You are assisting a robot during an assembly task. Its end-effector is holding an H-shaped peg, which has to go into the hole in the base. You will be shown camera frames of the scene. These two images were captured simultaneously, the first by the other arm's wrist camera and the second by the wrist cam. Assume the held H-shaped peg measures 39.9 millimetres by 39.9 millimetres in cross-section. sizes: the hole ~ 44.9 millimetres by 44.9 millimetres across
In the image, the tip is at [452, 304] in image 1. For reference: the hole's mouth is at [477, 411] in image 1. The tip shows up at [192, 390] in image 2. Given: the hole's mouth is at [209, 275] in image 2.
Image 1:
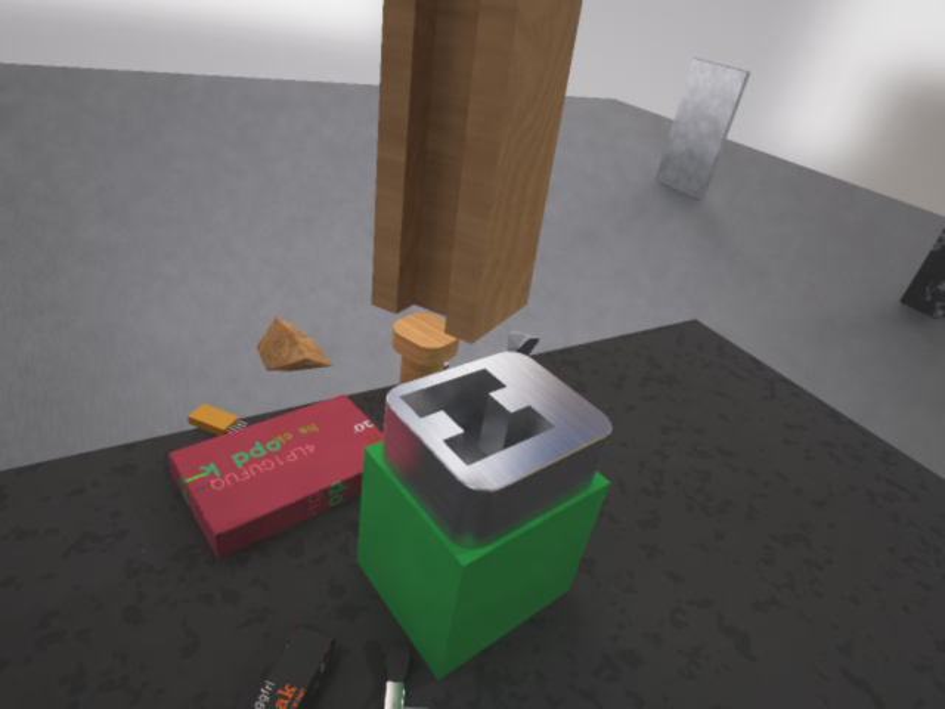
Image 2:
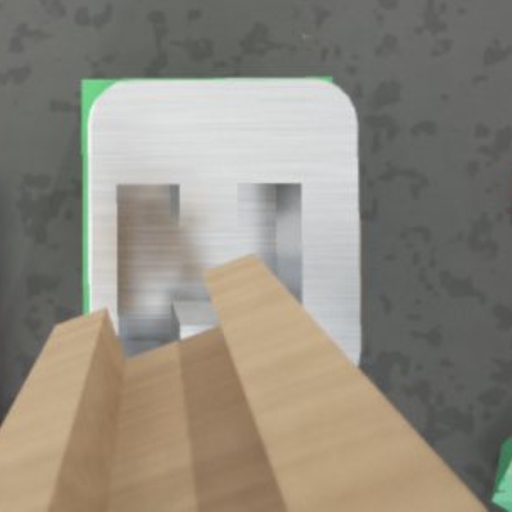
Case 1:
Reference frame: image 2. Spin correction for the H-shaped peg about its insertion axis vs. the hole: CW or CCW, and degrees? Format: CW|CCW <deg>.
CW 20.9
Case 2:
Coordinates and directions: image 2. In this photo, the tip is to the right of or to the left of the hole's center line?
left
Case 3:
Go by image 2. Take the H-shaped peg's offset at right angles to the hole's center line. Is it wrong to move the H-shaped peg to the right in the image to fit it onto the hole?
No
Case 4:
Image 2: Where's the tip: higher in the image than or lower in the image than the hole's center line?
lower
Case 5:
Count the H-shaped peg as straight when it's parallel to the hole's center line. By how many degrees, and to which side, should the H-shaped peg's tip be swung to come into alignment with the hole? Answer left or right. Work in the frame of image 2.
3.5 degrees, left
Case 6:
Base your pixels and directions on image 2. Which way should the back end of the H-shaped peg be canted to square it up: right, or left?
It should be canted right.
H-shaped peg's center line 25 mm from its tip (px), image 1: [459, 236]
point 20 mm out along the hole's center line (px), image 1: [485, 370]
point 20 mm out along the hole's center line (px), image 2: [221, 291]
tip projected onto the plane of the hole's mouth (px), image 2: [171, 330]
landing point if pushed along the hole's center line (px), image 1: [436, 408]
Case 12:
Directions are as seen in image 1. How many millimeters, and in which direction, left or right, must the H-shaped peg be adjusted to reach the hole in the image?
16 mm, right
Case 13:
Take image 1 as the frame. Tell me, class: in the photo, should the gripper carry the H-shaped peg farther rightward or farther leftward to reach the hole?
It should carry it farther rightward.
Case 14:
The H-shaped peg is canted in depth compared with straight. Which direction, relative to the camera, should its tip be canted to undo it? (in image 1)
Away from the camera
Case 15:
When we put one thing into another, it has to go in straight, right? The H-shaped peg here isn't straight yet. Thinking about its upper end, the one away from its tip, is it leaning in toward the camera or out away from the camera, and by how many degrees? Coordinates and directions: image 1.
Out away from the camera, 2.9 degrees.
